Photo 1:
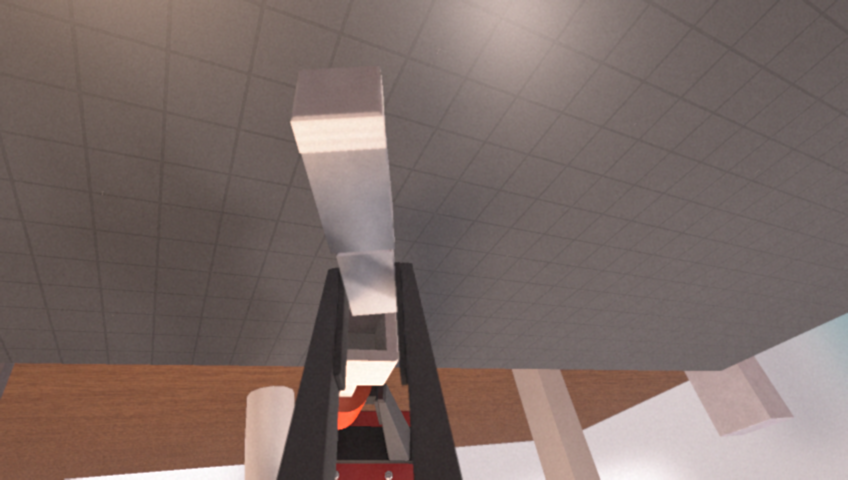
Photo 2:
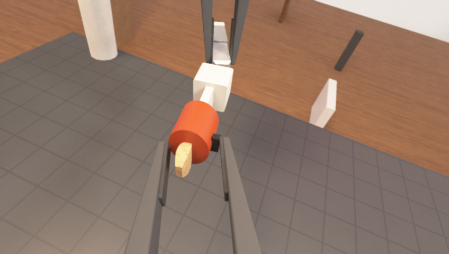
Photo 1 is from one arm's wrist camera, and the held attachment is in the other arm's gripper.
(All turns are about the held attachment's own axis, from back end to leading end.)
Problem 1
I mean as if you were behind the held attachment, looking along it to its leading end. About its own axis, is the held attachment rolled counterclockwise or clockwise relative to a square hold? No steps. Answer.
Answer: Clockwise

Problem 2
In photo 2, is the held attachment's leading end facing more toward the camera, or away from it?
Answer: Away
